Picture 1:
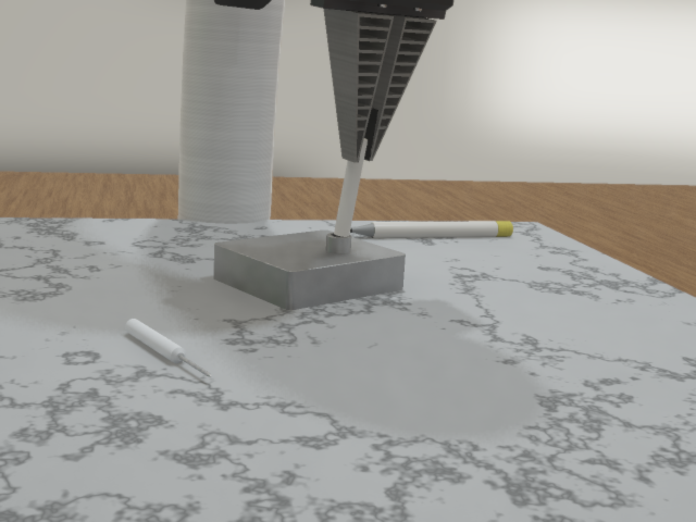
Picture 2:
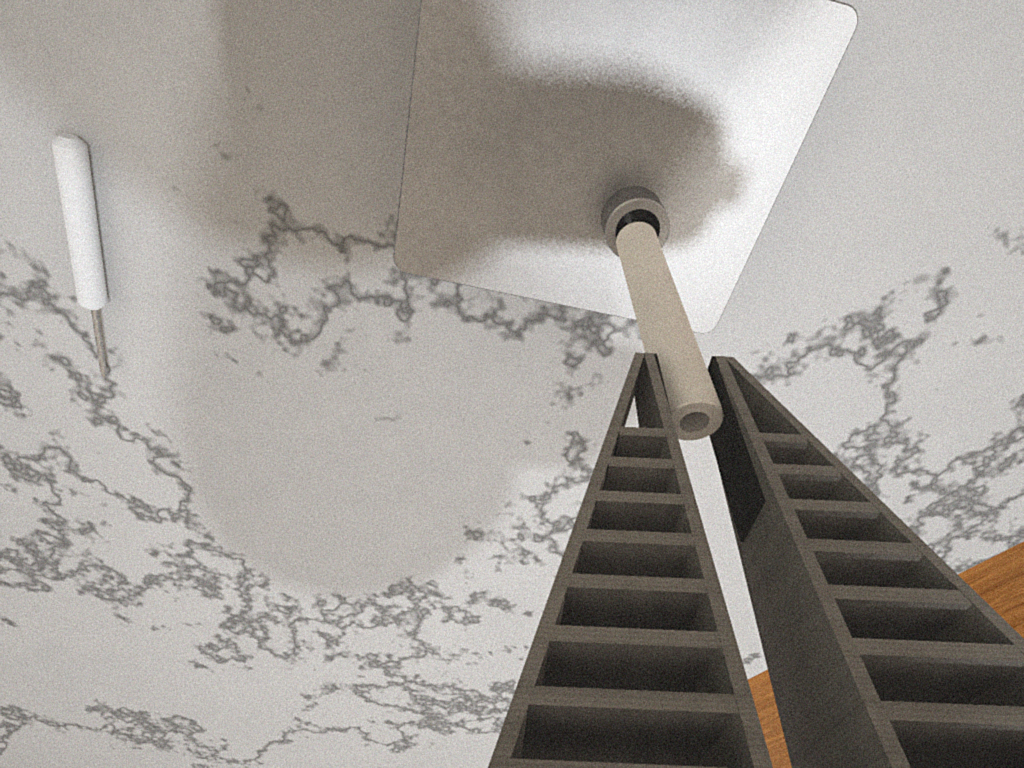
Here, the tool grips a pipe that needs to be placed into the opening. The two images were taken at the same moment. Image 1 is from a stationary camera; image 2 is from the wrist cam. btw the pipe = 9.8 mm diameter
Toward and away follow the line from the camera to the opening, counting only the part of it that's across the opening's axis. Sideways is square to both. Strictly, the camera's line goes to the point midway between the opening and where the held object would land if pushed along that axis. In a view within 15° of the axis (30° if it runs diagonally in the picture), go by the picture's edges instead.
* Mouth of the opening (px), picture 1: (339, 235)
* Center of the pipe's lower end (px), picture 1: (341, 234)
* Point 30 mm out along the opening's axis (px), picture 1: (341, 187)
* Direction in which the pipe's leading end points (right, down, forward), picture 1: [-0.18, 0.94, 0.29]
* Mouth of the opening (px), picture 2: (637, 231)
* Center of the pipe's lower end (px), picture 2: (636, 240)
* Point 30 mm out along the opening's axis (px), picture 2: (660, 283)
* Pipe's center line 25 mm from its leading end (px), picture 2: (654, 298)
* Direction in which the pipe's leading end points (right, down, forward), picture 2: [-0.01, -0.68, 0.74]
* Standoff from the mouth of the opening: 0.8 mm
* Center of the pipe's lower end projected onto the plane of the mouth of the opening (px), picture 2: (635, 239)
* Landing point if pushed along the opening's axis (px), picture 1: (341, 235)
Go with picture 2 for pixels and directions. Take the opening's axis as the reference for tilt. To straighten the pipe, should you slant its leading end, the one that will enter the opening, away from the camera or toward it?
away
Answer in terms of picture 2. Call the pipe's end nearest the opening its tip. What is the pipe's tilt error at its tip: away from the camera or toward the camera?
The tip is off by 8° toward the camera.
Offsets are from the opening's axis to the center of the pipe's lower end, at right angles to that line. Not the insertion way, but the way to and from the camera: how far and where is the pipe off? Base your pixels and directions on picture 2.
1.7 mm too far from the camera
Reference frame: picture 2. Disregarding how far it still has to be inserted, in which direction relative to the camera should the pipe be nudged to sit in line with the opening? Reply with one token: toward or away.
toward
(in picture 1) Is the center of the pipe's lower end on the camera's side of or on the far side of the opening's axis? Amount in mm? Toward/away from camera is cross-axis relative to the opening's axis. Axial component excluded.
1.4 mm to the camera's side
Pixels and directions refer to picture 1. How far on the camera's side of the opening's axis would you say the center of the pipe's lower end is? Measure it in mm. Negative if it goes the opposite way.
+1.4
